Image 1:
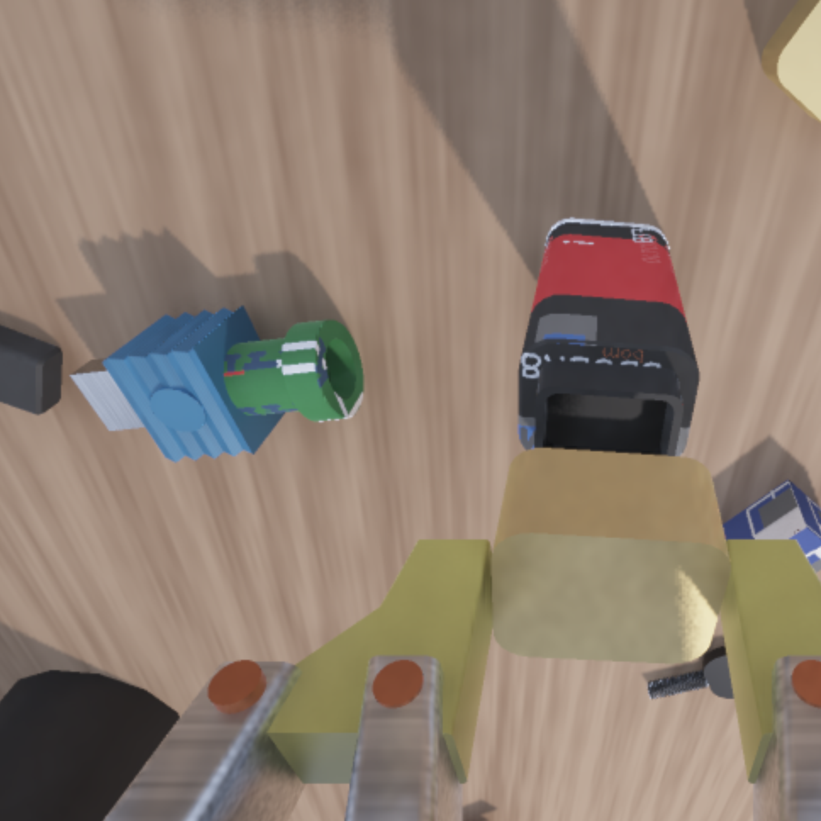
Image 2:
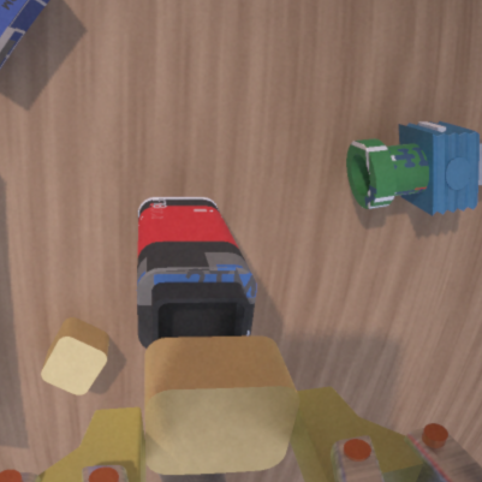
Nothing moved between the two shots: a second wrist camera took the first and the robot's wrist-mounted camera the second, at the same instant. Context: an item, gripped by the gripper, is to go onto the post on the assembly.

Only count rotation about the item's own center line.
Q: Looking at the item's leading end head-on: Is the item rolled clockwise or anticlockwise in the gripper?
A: anticlockwise
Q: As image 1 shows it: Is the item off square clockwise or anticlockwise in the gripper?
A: clockwise
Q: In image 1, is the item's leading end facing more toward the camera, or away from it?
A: away
